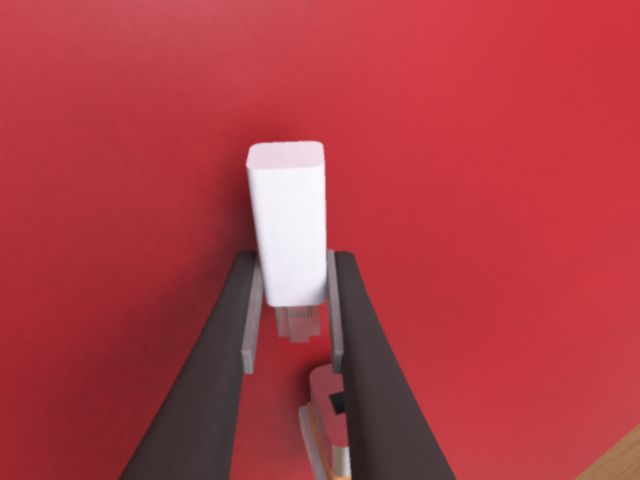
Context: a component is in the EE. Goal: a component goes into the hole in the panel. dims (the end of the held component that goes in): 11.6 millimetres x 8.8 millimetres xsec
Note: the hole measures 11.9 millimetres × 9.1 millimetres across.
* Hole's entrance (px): (349, 400)
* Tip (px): (299, 327)
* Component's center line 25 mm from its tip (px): (294, 261)
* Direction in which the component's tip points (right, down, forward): [0.03, 0.79, 0.61]
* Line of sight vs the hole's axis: 33 deg
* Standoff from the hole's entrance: 43 mm
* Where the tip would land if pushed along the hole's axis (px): (306, 412)
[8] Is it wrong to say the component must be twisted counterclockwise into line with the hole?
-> No
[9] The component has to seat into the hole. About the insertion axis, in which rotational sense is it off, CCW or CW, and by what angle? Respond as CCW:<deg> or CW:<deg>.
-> CW:15
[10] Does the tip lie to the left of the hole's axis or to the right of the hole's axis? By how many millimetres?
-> 15 mm left
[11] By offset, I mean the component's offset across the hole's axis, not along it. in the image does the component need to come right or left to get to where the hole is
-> right
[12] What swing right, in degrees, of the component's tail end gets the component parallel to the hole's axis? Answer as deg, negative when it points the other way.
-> 0
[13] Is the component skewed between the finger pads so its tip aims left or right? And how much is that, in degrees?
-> 3 deg right
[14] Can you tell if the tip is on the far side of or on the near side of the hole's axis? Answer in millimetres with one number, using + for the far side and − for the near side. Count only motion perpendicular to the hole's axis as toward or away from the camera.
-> -4
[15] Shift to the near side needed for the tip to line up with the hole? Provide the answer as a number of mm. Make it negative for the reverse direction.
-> -4
